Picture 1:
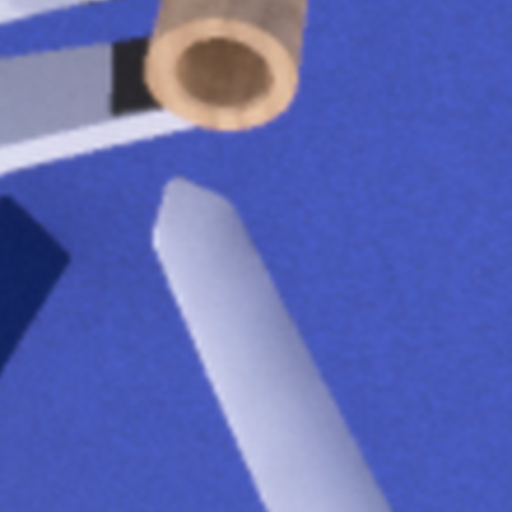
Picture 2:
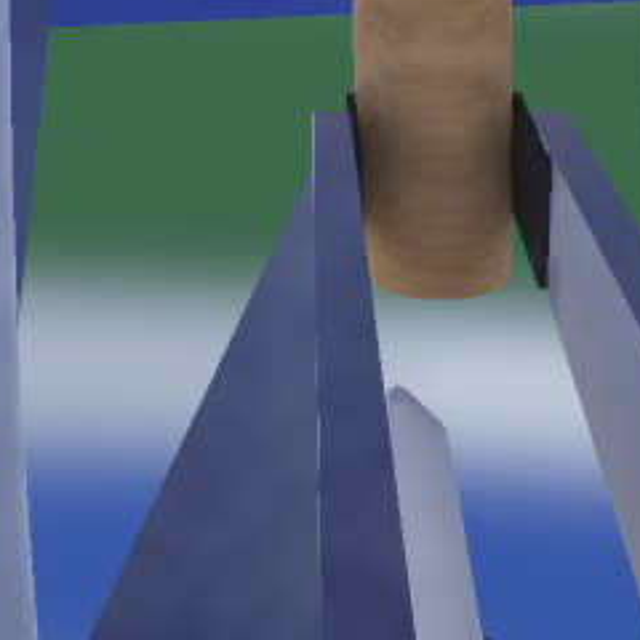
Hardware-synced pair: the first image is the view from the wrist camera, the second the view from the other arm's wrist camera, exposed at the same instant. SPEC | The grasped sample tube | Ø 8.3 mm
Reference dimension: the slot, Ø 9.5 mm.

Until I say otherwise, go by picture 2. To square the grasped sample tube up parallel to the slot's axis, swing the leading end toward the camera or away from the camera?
away
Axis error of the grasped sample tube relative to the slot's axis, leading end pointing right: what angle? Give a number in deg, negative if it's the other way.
-7
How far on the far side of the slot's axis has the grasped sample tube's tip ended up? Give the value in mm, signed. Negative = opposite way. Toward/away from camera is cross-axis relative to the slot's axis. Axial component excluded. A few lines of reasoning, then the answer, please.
Picture 2: leading end at (397,394), slot at (433,266)
Picture 1: leading end at (176,186), slot at (220,76)
Let g be the gap along the axis, d the offset away from picture 2's camera, and s the offset to the right in picture 2
s ≈ -3.5 mm
In picture 2 it looks 11.9 mm out along the axis: 0.92 g - 0.39 d - 0.01 s = 11.9
In picture 1 it looks -2.5 mm across the axis (right is positive): 0.93 d - 0.38 s = -2.5
Solving: g = 11.2 mm, d = -4.1 mm
Answer: -4.1
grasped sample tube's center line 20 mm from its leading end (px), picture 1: (235,314)
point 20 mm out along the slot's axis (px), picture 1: (195,229)
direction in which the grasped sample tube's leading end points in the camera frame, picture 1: [-0.43, -0.69, 0.58]
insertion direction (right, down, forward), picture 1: [-0.02, -0.87, 0.50]
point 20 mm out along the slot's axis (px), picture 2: (434,460)
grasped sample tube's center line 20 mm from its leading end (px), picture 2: (422,520)
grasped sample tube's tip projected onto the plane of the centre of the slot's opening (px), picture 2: (396,282)
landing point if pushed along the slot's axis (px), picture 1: (191,106)
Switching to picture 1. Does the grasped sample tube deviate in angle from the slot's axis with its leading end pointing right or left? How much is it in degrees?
20° left
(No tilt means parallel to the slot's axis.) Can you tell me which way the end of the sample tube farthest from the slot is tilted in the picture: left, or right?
Right
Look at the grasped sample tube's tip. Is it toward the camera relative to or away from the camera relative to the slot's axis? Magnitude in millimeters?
4.9 mm away
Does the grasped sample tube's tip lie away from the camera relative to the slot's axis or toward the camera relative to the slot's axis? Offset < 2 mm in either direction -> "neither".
away
